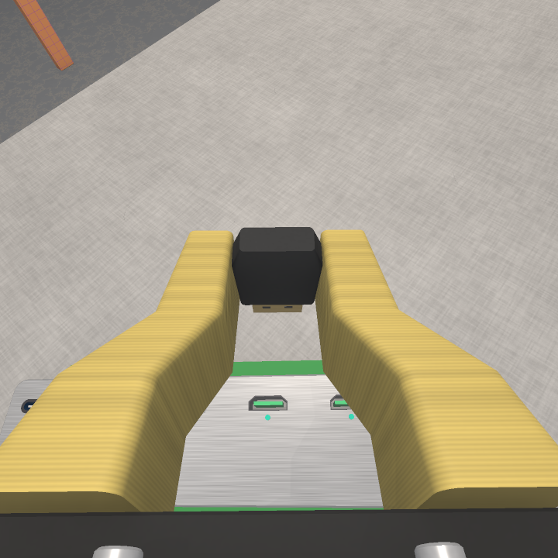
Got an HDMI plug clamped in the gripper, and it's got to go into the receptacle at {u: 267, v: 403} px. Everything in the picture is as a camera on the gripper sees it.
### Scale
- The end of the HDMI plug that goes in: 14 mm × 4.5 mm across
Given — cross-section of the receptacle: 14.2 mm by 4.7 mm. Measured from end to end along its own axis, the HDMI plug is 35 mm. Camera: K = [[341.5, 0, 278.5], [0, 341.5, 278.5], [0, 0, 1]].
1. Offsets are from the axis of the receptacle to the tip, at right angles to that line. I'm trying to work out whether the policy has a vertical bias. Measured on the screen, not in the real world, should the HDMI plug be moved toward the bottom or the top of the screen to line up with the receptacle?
Bottom
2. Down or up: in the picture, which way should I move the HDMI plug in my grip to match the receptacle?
down
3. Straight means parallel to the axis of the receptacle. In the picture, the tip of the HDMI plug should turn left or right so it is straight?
right
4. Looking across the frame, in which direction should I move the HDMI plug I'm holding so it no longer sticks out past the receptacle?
To the left.
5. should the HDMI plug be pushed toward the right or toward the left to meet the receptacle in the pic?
toward the left
